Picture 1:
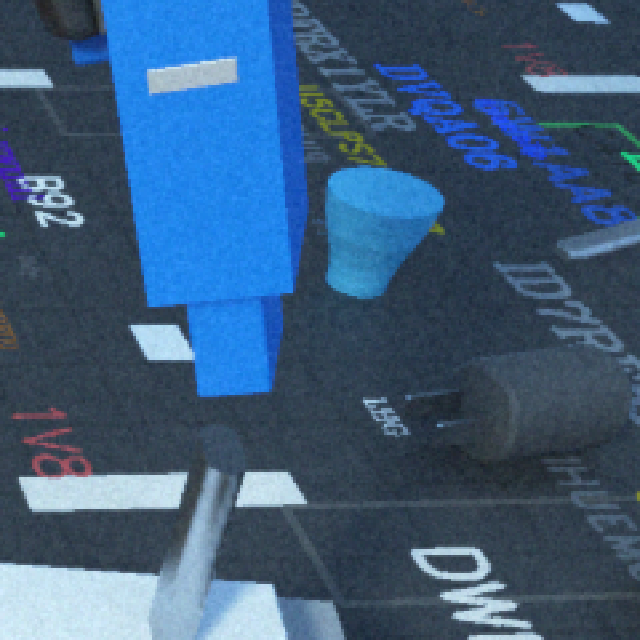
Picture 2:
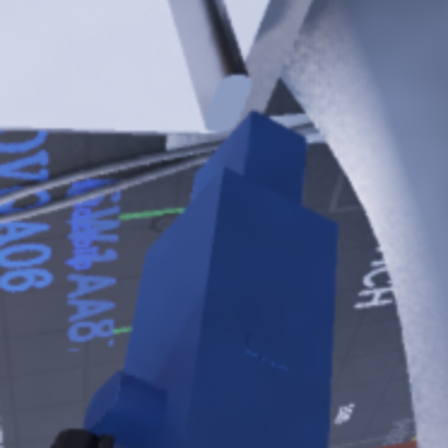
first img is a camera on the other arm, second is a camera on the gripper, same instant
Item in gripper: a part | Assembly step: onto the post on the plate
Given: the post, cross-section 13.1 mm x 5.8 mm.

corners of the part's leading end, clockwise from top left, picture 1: x=213, y=331, x=283, y=324, x=271, y=393, x=197, y=398
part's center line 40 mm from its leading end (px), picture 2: x=222, y=379
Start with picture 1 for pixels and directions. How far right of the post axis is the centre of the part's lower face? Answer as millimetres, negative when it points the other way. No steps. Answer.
-0.9
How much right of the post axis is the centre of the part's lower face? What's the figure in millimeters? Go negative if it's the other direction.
-0.9
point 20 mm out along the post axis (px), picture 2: x=258, y=202
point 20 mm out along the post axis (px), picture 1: x=259, y=324
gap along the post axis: 13.0 mm
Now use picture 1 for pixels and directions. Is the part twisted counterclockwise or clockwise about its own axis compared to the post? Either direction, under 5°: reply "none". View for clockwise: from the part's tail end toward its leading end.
clockwise
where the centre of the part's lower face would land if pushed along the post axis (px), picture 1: x=218, y=439
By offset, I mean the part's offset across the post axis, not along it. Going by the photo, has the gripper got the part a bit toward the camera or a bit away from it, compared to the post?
A bit away from the camera, 2.2 mm.
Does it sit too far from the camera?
Yes.
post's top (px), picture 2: x=227, y=104
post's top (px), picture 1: x=222, y=449
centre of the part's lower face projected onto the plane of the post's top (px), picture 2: x=230, y=93
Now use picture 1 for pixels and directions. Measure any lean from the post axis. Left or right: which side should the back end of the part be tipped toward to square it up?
Right
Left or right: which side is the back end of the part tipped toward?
Left
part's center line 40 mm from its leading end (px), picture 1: x=209, y=87
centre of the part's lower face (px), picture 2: x=250, y=156
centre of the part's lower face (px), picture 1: x=241, y=361
